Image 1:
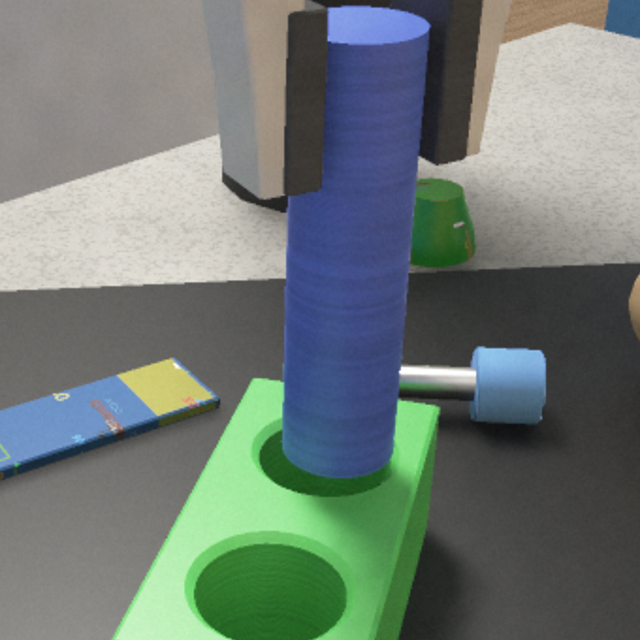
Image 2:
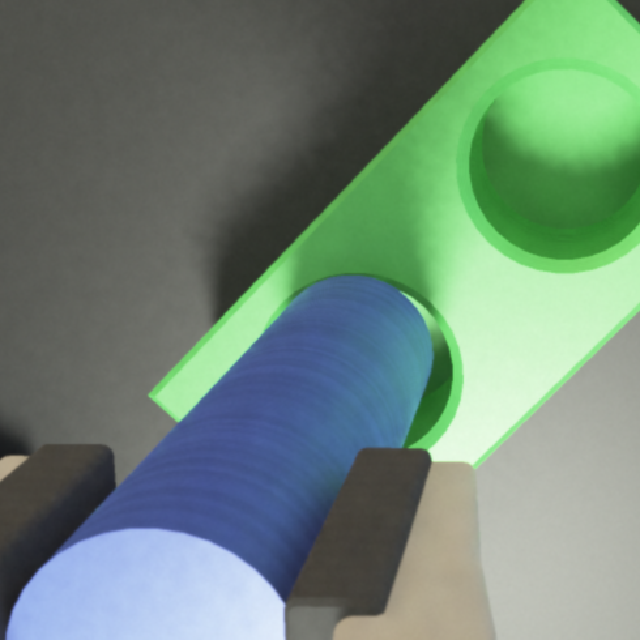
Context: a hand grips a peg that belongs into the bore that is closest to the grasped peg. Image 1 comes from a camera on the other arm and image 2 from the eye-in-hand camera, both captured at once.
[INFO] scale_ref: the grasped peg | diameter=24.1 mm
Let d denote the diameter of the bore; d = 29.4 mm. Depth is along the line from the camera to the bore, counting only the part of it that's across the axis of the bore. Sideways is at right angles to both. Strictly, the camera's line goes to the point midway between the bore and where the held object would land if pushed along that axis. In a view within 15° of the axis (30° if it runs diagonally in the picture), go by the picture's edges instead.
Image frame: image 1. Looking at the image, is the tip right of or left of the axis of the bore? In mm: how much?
Right, 3 mm
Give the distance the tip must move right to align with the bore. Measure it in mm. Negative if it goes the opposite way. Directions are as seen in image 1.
-3
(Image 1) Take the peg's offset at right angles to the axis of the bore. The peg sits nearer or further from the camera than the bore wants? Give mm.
Nearer, 4 mm.
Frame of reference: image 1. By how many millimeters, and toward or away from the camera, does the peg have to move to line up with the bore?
4 mm away from the camera.
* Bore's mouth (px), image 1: x=325, y=451
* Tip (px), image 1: x=337, y=444
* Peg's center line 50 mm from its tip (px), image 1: x=349, y=233
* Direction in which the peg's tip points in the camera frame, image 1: [0.01, 0.85, 0.53]
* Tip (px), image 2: x=353, y=352
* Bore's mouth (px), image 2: x=359, y=374
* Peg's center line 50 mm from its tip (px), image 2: x=275, y=477
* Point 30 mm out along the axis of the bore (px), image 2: x=320, y=441
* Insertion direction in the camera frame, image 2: [0.01, -0.21, 0.98]
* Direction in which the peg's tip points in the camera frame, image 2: [0.01, -0.21, 0.98]
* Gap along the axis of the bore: 5 mm
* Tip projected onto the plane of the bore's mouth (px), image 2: x=359, y=342
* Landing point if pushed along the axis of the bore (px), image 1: x=336, y=464
